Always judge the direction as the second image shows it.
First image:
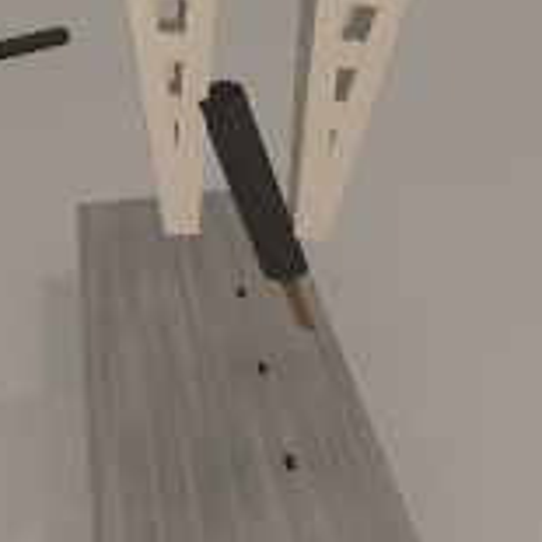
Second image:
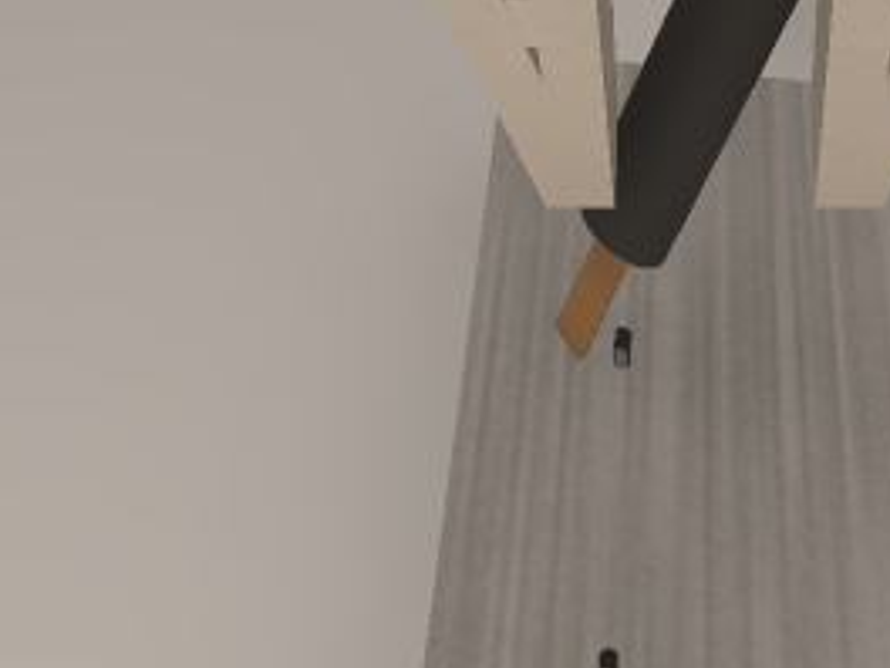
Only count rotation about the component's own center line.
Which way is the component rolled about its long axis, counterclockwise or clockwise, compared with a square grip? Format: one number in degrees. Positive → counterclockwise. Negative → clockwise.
32
